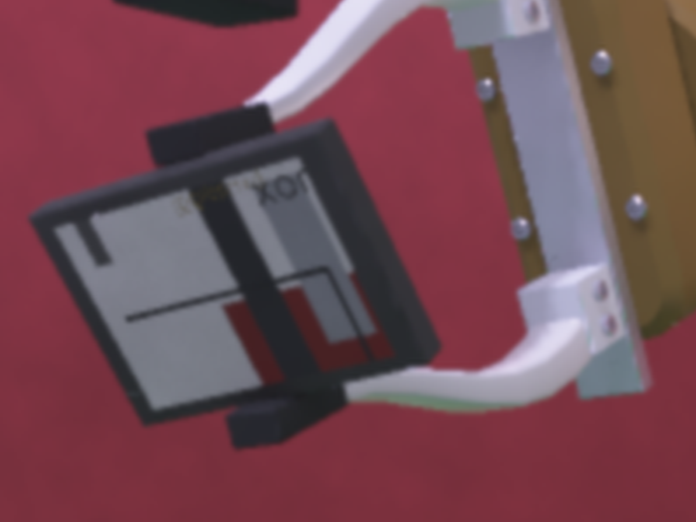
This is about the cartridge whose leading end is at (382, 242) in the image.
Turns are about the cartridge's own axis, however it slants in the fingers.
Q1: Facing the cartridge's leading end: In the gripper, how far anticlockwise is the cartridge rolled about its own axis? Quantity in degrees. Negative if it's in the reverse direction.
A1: 13.8
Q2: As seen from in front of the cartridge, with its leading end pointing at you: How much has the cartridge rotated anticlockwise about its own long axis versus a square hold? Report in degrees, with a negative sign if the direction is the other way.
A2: 13.8
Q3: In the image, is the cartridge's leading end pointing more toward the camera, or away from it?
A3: toward
